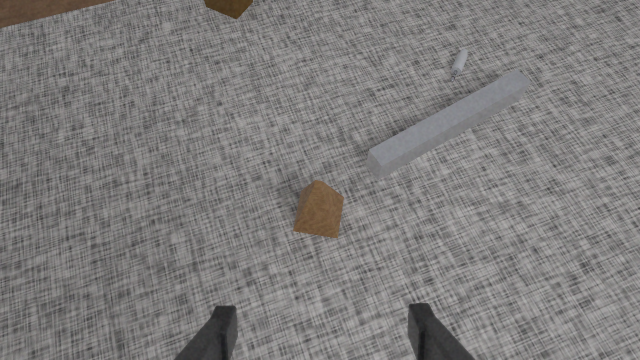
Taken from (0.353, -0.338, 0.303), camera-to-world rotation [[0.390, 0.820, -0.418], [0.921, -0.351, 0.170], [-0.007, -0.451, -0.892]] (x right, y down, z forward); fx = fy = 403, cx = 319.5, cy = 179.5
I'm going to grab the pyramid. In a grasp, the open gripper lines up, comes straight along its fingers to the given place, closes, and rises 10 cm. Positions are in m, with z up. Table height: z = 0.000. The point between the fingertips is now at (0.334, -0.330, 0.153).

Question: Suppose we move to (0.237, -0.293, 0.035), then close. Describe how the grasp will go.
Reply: It's held firmly, and lifts cleanly.

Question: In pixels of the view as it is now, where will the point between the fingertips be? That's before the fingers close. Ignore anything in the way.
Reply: (317, 193)

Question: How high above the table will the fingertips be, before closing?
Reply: 0.035 m

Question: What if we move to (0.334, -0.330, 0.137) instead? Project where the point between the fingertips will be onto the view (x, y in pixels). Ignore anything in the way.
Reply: (322, 326)

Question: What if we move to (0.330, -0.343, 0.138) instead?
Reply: (289, 329)

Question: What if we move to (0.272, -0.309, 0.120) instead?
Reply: (313, 192)

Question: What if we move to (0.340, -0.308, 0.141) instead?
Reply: (382, 315)
